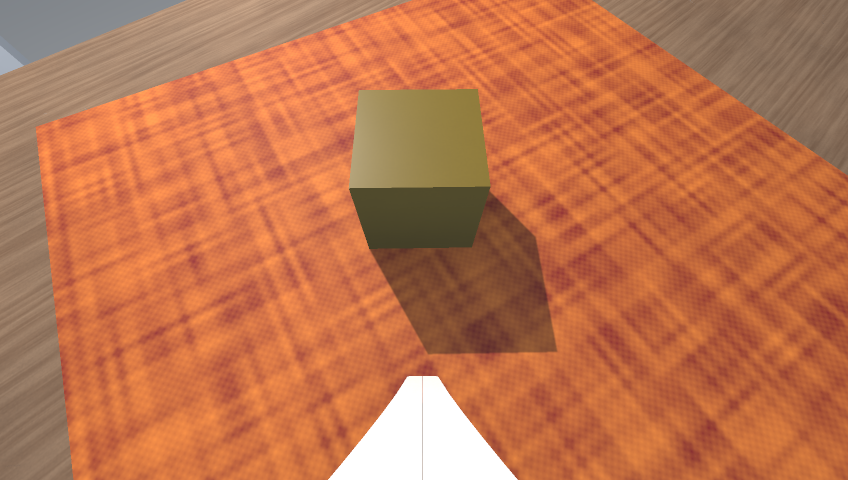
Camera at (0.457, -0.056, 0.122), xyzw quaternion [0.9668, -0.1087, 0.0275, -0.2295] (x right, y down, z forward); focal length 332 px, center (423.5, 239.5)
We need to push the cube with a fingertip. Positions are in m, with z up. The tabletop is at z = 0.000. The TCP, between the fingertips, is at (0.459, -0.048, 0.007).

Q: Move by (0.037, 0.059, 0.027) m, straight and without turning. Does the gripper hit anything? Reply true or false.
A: true

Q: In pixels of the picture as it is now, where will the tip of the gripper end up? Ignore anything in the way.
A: (490, 163)
